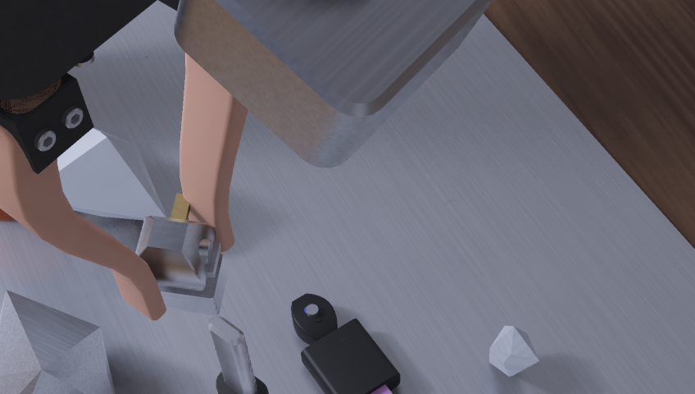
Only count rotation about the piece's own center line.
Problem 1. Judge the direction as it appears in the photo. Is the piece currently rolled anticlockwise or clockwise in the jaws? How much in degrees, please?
Anticlockwise, 30.1°
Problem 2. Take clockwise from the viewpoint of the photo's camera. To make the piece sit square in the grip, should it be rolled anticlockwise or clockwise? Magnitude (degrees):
Clockwise, 30.1°
